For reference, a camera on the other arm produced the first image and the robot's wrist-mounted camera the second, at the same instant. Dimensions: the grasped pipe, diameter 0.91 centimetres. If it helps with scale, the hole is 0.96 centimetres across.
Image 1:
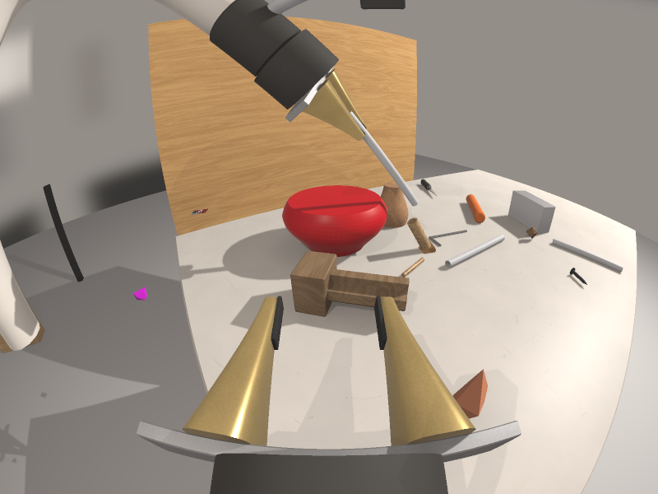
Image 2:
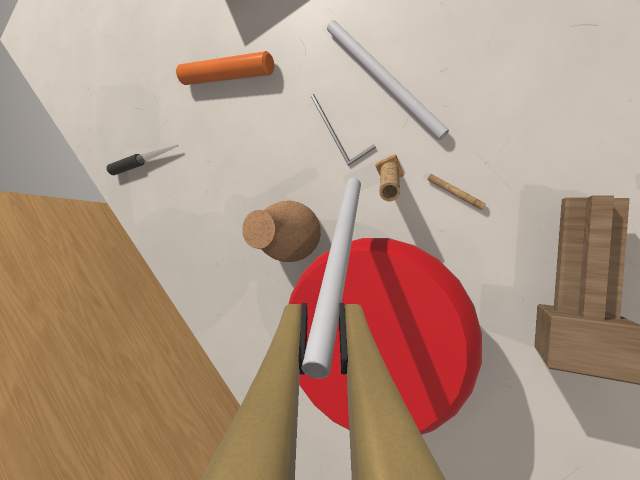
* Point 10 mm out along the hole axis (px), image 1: (408, 214)
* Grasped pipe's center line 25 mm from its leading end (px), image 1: (404, 187)
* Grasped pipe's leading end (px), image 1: (415, 203)
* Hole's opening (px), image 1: (412, 221)
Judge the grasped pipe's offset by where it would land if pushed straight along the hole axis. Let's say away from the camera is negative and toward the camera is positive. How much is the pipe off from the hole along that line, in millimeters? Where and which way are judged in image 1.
-19.4 mm
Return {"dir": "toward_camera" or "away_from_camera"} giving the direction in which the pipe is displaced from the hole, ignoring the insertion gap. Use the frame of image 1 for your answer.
{"dir": "away_from_camera"}
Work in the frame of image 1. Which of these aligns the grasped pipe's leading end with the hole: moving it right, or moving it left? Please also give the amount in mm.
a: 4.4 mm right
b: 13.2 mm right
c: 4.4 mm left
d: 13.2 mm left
d
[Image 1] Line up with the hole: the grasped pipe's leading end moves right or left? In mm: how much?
13.2 mm left
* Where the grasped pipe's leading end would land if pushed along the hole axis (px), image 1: (417, 208)
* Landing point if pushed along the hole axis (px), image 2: (354, 180)
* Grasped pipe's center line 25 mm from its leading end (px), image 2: (349, 204)
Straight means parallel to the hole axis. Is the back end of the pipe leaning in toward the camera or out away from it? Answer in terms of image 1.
away
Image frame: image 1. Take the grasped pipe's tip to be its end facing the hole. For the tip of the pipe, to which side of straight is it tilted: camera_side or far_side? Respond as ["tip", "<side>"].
["tip", "camera_side"]
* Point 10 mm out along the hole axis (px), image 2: (389, 198)
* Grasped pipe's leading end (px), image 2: (353, 184)
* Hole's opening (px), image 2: (389, 192)
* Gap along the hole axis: 7.2 mm
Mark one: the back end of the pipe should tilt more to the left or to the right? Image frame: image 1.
right
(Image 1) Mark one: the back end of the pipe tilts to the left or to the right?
left
